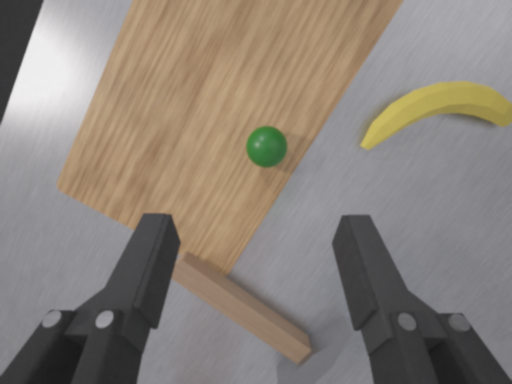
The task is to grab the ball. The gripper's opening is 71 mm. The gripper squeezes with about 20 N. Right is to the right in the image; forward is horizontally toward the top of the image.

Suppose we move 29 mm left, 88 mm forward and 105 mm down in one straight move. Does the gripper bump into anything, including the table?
No

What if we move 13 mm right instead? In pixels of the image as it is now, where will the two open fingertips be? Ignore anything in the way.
[204, 228] and [364, 229]

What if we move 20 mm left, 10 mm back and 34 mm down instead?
[162, 222] and [283, 223]
